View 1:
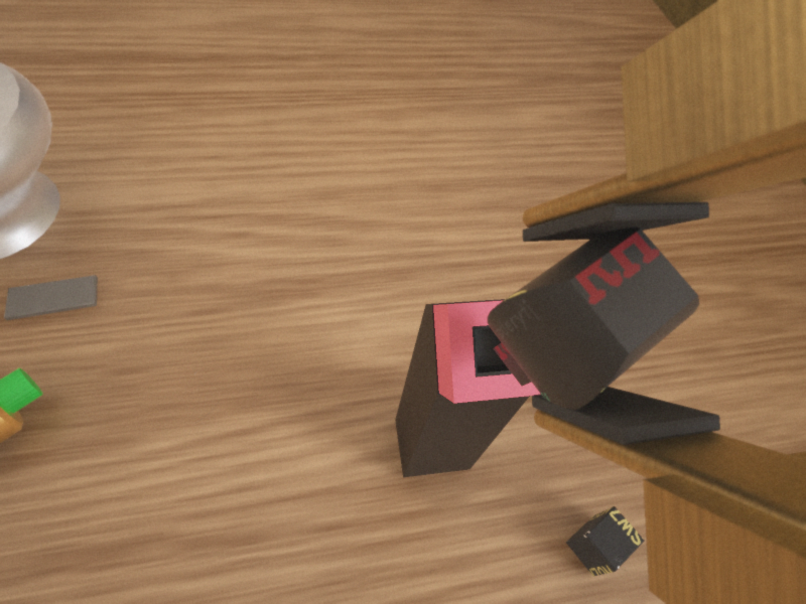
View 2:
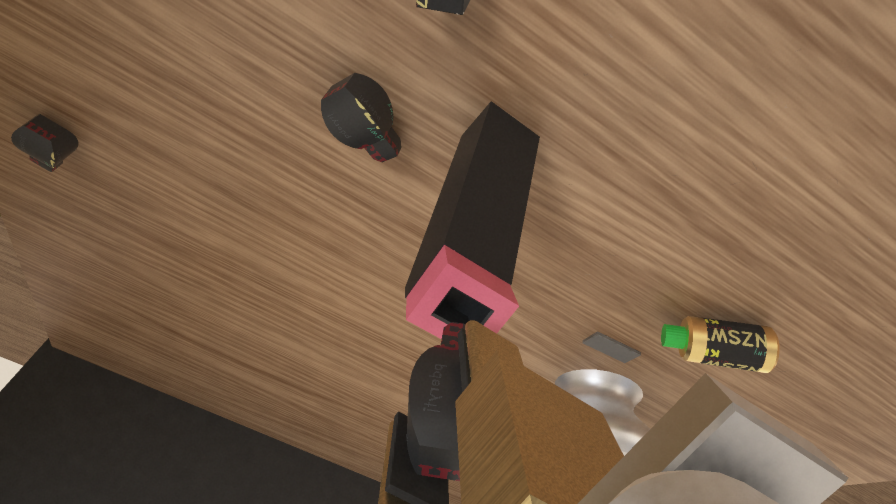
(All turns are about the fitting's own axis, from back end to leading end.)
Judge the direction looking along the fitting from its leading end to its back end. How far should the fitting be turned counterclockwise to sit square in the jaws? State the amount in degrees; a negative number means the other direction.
29
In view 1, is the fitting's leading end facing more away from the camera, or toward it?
away
